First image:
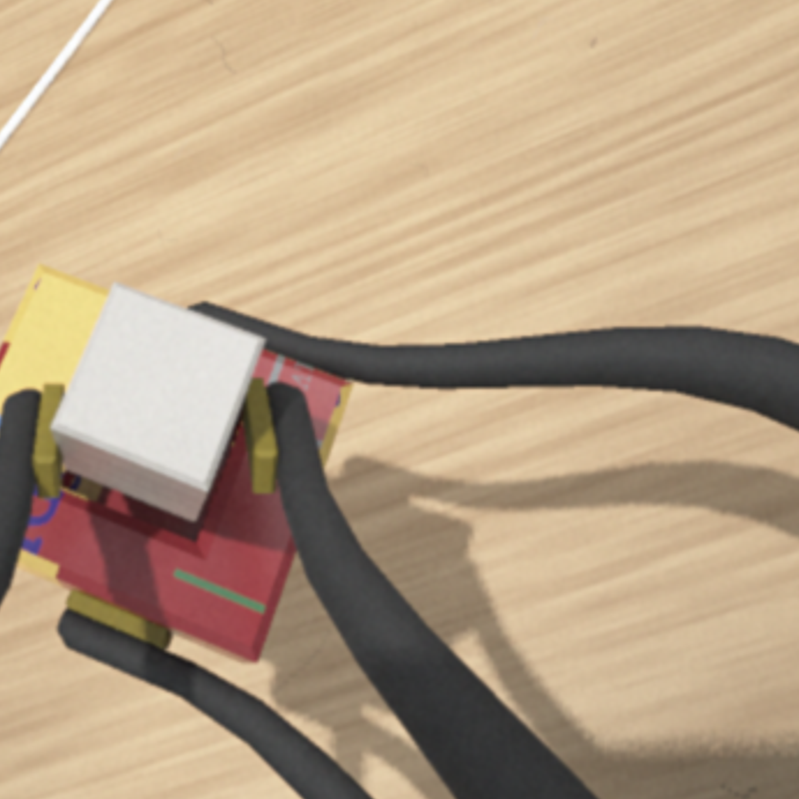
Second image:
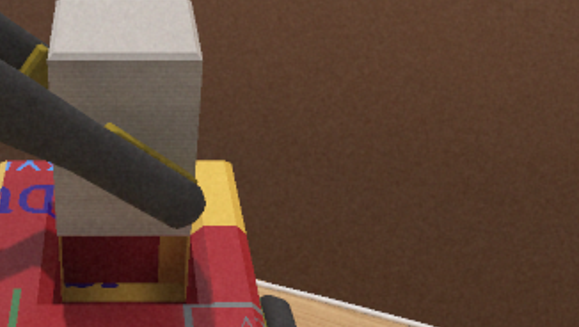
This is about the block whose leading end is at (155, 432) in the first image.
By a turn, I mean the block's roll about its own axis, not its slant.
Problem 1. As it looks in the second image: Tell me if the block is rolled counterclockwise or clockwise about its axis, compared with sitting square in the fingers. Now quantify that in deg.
clockwise, 23°
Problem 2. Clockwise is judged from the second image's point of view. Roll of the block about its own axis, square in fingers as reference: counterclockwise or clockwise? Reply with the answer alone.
clockwise
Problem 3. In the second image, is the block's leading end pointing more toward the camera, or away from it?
away
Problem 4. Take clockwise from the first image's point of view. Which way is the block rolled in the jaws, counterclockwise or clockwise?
clockwise
